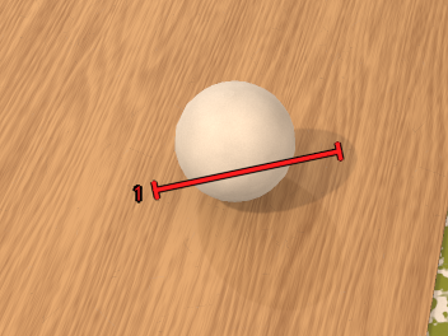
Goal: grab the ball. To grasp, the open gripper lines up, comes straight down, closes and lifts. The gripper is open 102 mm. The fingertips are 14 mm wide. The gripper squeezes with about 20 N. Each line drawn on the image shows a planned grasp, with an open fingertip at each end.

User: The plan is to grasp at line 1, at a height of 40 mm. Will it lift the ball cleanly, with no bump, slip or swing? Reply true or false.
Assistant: false
